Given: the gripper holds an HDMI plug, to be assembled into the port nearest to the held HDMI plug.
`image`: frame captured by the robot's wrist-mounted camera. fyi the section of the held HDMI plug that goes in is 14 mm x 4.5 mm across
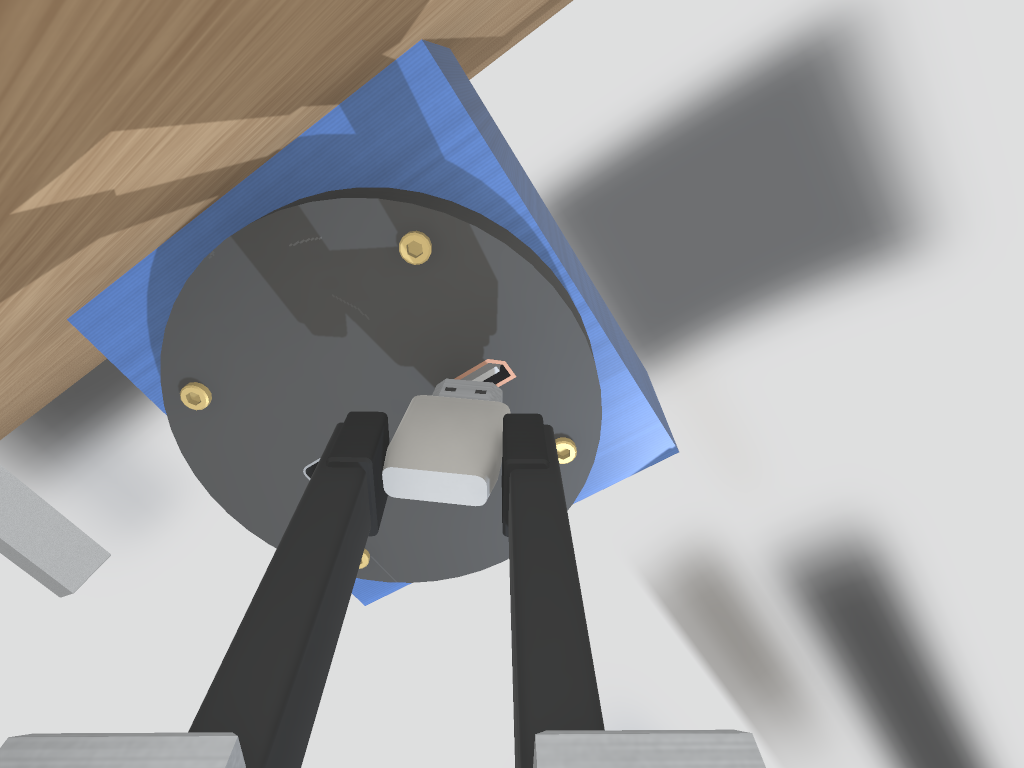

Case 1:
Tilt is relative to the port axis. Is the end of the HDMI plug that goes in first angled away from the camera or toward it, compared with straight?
toward
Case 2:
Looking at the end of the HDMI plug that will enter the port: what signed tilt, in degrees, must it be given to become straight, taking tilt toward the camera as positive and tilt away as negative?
-5°
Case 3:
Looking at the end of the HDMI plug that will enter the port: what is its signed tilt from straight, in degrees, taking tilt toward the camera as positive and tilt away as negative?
5°
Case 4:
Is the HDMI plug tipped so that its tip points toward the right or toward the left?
Its tip points toward the right.
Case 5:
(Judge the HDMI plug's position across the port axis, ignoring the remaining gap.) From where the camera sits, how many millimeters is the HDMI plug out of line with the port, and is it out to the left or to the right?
1 mm, to the left
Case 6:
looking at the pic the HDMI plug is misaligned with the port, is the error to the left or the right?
to the left
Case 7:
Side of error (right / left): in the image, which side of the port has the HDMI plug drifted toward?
Left
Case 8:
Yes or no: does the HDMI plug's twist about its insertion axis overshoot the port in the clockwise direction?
Yes
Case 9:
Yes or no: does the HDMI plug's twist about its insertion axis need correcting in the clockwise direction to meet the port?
No
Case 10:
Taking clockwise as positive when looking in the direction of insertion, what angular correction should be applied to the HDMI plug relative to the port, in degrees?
-35°
